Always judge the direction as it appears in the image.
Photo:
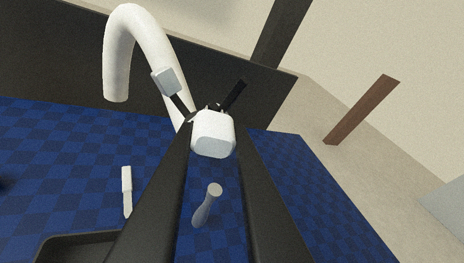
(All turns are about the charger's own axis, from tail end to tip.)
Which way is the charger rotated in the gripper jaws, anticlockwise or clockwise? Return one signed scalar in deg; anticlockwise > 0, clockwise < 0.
-17
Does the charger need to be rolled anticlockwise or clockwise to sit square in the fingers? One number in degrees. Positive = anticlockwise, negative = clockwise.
17
